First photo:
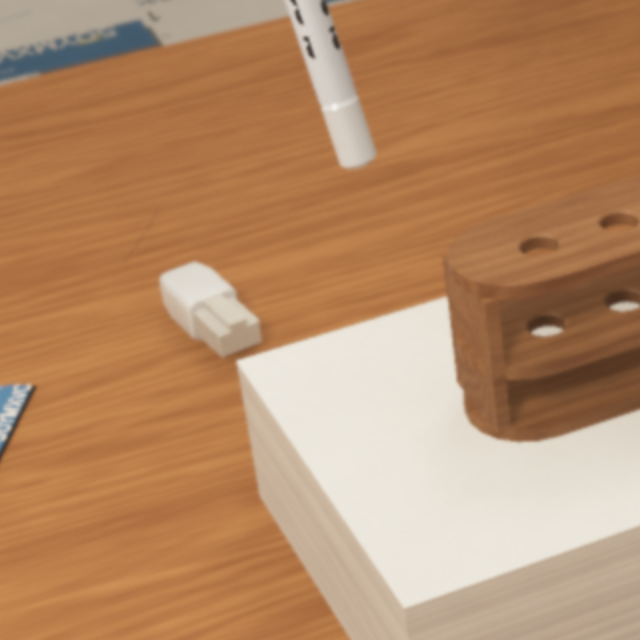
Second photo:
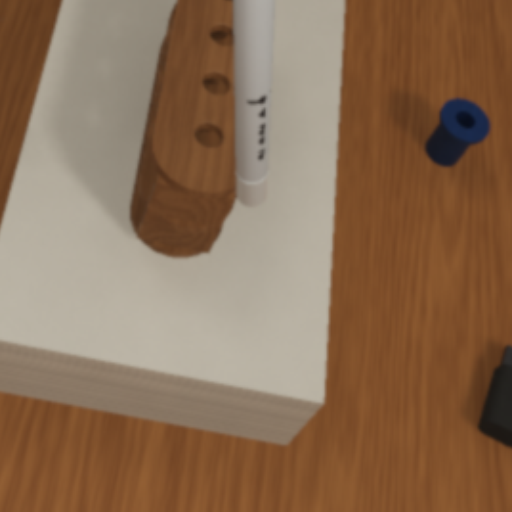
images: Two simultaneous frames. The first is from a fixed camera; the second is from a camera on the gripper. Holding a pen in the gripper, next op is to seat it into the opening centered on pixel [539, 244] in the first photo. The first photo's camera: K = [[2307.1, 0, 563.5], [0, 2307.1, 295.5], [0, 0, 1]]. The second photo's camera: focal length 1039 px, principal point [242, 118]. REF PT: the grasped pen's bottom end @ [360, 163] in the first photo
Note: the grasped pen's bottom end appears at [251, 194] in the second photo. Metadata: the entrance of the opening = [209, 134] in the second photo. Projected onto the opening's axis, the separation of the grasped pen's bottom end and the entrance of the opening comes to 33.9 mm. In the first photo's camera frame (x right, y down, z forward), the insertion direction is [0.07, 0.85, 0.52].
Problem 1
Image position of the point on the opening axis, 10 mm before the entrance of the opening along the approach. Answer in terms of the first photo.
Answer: [535, 203]
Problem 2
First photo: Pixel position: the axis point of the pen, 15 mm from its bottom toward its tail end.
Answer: [336, 91]
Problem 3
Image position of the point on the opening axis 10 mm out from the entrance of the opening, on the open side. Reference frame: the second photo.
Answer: [217, 114]
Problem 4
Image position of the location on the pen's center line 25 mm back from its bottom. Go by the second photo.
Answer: [252, 143]
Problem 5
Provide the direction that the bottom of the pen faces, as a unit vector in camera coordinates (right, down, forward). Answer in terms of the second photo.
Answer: [0.00, 0.50, 0.87]
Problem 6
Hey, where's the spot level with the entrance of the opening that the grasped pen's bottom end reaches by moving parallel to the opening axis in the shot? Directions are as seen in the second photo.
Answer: [218, 260]
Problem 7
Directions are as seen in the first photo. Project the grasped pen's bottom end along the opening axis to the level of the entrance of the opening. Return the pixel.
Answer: [379, 312]
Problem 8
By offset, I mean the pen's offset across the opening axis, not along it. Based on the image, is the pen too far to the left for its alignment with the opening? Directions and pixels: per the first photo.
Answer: Yes
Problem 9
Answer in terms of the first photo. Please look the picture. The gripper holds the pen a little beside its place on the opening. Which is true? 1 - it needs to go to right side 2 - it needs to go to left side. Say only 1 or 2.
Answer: 1
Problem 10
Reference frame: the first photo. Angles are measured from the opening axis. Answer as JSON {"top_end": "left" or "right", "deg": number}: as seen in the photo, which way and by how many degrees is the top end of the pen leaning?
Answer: {"top_end": "left", "deg": 11.0}
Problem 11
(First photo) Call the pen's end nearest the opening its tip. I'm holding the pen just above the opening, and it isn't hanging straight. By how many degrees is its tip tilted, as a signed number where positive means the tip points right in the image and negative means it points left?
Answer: 11.0°
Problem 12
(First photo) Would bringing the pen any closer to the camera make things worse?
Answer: Yes
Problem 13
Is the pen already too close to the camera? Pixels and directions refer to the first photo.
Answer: Yes
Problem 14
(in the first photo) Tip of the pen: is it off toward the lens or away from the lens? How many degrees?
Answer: Toward the lens, 10.8°
